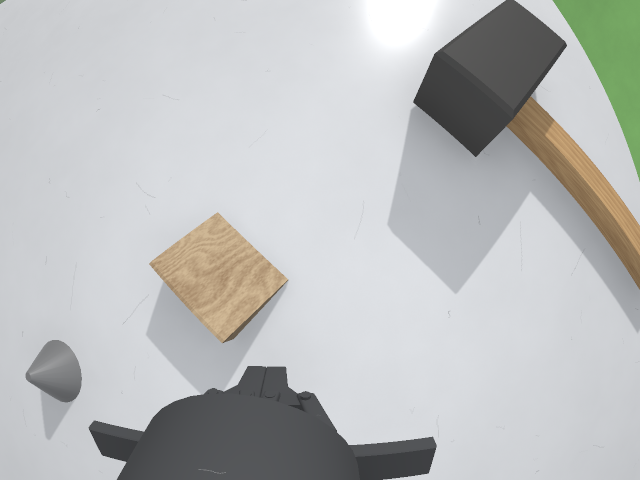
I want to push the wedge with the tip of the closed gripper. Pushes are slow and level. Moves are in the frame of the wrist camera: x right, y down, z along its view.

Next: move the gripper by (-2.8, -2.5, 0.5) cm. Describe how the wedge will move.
It slides, and turns clockwise by about 20° (seen from above).
